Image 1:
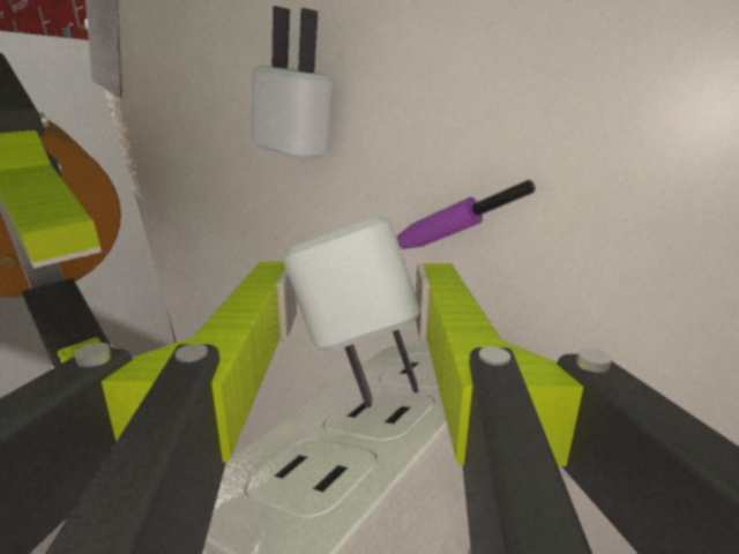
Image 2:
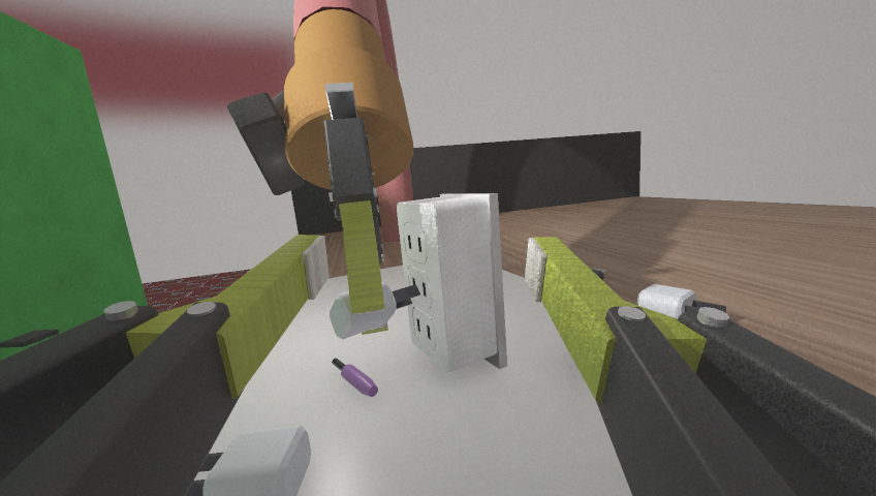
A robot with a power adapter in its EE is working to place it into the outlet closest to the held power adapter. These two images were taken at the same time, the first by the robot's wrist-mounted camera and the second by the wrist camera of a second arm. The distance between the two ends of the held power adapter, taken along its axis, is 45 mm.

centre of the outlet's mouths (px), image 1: (378, 411)
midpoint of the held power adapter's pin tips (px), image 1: (392, 396)
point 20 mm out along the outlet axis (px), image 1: (358, 339)
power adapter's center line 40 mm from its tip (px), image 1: (341, 251)
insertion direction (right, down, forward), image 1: [0.25, 0.95, 0.17]
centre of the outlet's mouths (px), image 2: (419, 287)
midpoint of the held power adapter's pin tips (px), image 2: (414, 294)
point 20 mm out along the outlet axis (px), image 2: (385, 295)
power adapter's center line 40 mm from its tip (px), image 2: (346, 315)
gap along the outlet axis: 2.4 mm
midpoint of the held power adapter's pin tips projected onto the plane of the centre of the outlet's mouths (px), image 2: (417, 293)
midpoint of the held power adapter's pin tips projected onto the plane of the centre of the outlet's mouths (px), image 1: (395, 404)
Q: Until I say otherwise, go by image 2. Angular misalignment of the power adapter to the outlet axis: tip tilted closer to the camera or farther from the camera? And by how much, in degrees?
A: farther, 6°
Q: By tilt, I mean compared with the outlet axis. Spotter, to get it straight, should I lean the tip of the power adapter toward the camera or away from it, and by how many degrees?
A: Toward the camera, 6°
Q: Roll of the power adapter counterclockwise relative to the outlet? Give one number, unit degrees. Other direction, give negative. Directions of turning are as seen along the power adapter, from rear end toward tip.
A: 37
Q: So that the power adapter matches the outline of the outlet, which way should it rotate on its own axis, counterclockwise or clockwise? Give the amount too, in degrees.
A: clockwise, 37°
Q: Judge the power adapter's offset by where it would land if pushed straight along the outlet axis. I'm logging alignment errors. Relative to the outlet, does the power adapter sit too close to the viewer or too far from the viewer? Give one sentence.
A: It sits too far from the viewer.
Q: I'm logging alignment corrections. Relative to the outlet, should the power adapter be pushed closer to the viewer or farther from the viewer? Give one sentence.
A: It should be pushed closer to the viewer.
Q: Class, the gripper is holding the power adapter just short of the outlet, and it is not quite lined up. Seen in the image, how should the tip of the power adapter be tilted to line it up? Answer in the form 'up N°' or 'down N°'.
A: down 3°
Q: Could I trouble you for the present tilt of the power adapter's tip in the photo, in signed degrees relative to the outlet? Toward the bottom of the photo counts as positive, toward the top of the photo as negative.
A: -3°
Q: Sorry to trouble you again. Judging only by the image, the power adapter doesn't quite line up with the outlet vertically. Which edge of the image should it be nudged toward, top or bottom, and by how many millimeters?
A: Top, 3.2 mm
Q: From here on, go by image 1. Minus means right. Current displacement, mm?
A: -4.8 mm
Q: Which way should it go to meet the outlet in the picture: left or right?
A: Left
